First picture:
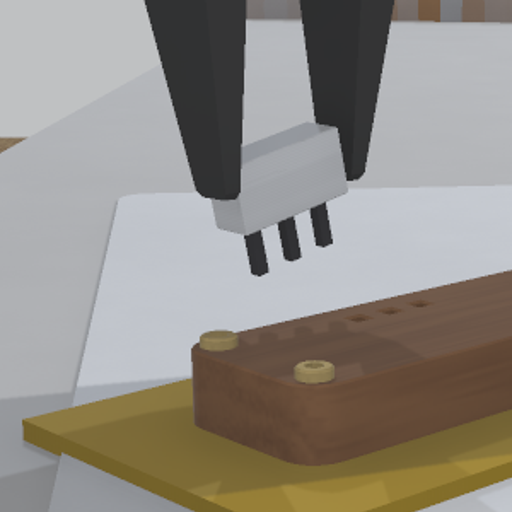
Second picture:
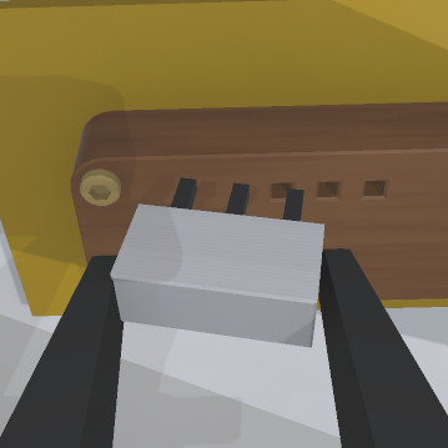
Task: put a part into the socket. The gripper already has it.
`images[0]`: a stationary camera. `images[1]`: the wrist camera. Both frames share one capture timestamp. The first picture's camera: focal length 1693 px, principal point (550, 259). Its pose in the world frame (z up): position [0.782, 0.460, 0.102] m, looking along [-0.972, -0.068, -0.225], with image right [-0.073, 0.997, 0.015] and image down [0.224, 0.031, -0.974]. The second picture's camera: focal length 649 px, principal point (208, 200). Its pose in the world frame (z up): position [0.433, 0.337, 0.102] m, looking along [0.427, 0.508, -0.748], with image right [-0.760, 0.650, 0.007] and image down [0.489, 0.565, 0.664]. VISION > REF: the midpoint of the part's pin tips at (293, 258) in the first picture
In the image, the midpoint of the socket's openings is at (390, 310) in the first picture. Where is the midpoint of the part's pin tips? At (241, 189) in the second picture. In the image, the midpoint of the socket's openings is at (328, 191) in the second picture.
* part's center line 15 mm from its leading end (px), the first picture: (279, 185)
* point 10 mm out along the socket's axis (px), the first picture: (389, 261)
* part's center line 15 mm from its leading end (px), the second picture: (223, 263)
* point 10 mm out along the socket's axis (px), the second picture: (337, 232)
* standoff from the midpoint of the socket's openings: 11.2 mm
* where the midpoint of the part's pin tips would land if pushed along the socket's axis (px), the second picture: (238, 144)
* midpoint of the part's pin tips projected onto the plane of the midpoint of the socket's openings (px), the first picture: (294, 314)
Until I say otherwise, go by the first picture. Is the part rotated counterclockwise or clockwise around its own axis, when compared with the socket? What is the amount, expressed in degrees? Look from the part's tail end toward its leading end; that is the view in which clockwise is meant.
0°
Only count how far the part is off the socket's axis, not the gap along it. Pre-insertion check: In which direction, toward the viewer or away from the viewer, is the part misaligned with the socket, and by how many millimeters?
Toward the viewer, 1.9 mm
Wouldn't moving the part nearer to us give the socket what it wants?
No
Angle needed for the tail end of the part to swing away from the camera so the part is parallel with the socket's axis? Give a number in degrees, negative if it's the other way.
8
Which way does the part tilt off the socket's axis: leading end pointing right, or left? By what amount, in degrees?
9° right
